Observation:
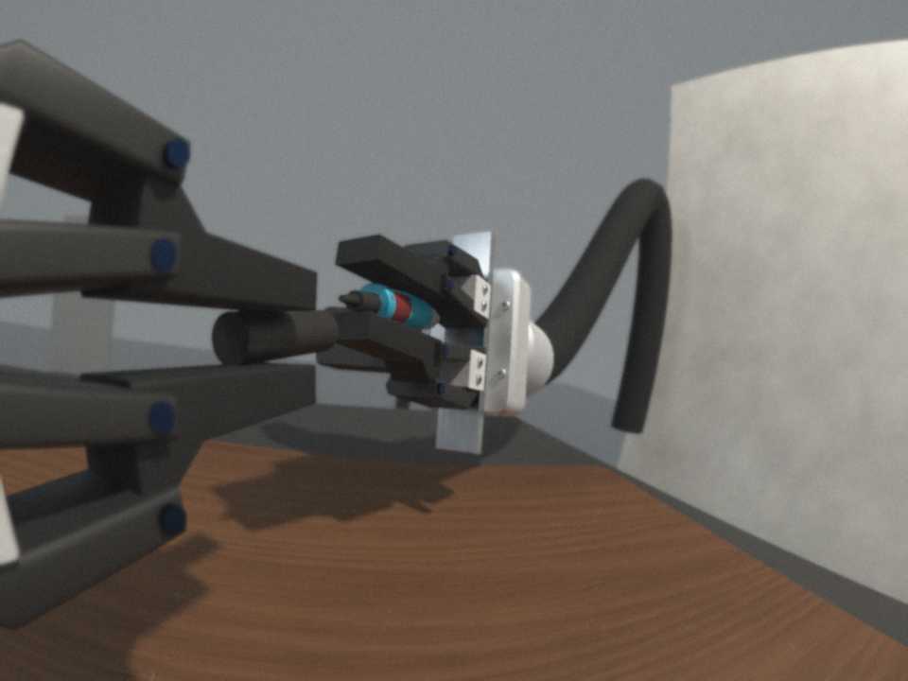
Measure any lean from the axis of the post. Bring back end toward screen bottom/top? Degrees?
Toward screen top, 3.9°
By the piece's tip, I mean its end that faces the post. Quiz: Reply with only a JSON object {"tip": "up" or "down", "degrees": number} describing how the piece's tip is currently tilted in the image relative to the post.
{"tip": "up", "degrees": 3.9}
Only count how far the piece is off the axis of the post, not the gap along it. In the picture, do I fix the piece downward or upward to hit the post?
Fix it upward in the picture.
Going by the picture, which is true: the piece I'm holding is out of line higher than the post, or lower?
lower
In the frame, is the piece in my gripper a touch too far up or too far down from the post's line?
down
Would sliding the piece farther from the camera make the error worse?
No
